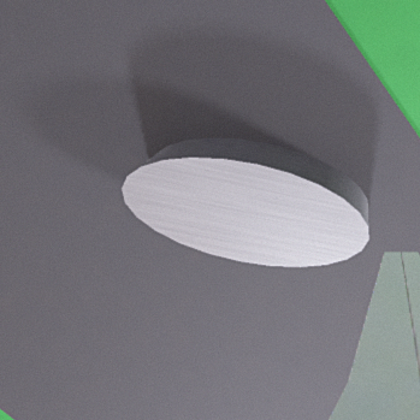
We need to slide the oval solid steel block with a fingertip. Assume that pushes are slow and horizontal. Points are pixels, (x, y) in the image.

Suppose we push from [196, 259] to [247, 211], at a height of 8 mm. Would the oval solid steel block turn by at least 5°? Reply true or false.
false
